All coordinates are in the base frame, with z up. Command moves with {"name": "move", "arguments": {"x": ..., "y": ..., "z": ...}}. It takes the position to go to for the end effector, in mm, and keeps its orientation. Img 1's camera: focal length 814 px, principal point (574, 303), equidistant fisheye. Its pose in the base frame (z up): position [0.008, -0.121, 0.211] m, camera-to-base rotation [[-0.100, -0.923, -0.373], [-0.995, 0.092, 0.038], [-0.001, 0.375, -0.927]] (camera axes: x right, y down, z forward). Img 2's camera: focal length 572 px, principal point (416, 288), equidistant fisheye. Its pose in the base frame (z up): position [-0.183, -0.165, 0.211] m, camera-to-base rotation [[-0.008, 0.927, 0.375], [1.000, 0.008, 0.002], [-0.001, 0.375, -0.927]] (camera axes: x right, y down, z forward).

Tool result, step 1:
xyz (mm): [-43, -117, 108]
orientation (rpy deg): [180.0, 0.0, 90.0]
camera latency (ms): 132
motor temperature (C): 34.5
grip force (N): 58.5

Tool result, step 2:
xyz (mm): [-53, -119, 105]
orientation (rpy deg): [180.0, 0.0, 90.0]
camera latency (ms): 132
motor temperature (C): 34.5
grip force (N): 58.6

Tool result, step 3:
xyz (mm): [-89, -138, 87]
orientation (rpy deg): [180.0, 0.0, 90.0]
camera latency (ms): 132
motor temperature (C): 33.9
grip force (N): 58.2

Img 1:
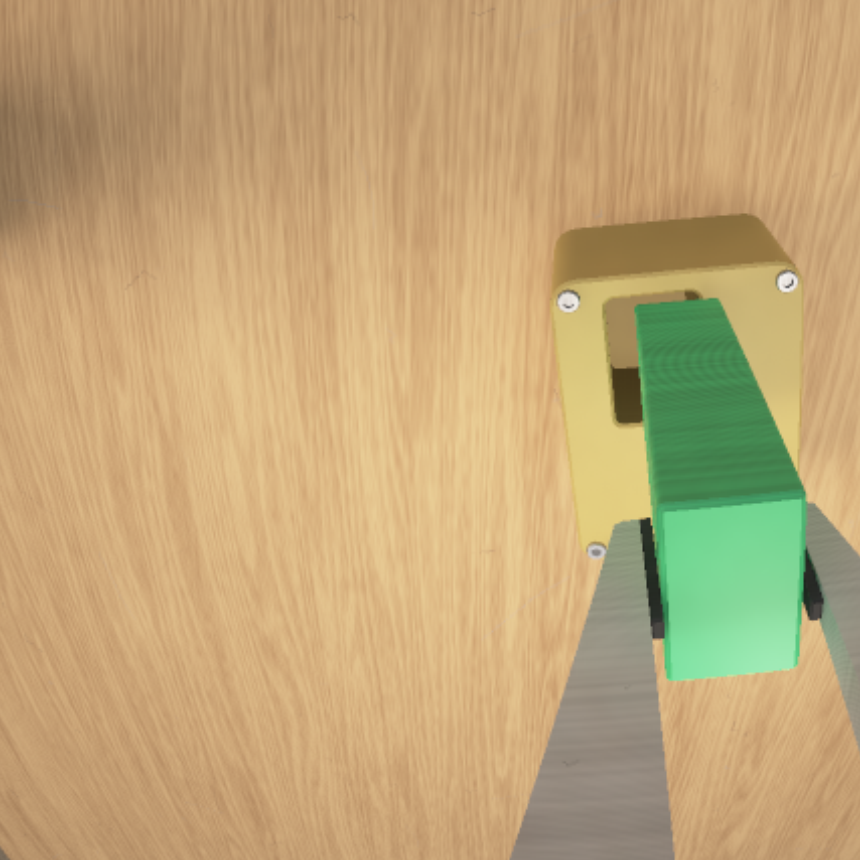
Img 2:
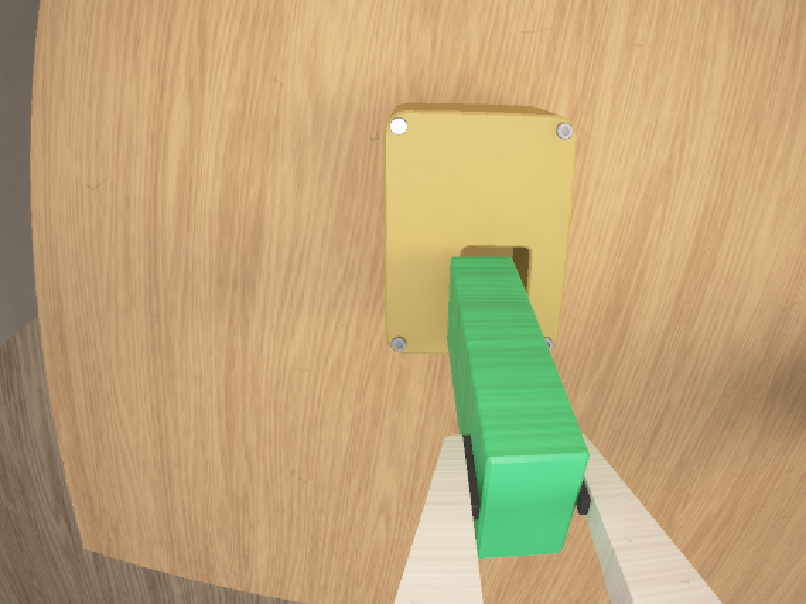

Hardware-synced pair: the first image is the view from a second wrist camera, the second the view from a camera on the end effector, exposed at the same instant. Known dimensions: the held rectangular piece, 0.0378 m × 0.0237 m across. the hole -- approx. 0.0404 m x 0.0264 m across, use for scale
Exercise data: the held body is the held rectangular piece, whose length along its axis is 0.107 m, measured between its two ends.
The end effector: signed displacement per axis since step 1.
[-46, -21, -21]
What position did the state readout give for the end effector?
[-89, -138, 87]
